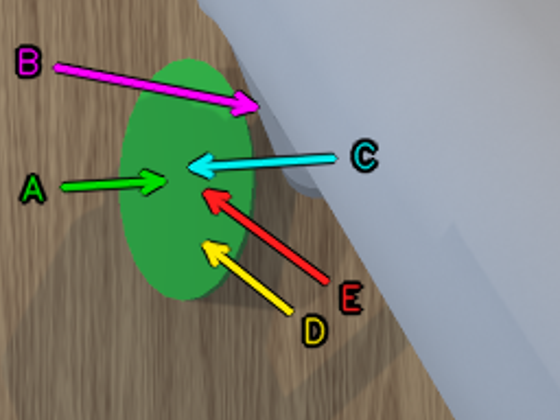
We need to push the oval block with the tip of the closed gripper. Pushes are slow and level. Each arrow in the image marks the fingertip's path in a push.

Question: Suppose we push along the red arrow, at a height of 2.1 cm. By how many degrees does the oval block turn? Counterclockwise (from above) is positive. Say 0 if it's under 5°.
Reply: 0
